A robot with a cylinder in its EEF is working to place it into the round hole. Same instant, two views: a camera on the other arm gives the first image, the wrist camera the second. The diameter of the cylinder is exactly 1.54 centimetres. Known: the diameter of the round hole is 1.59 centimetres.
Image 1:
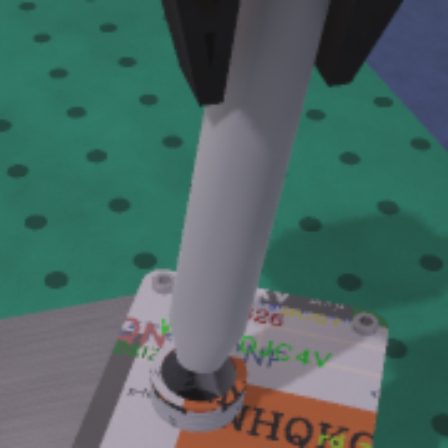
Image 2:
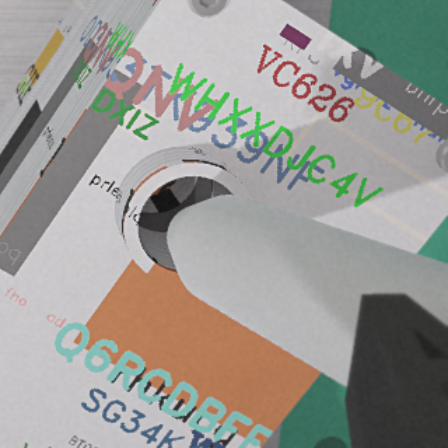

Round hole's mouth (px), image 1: (198, 371)
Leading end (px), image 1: (199, 359)
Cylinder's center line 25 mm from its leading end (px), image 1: (223, 248)
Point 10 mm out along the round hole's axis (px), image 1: (201, 338)
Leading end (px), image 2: (195, 235)
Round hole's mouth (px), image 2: (189, 225)
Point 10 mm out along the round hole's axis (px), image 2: (208, 253)
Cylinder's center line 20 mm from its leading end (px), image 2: (268, 269)
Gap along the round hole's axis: 4 mm
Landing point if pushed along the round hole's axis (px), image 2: (189, 225)
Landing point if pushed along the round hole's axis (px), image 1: (198, 371)
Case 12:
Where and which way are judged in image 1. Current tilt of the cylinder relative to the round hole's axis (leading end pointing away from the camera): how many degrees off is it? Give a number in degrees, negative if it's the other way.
-14.4
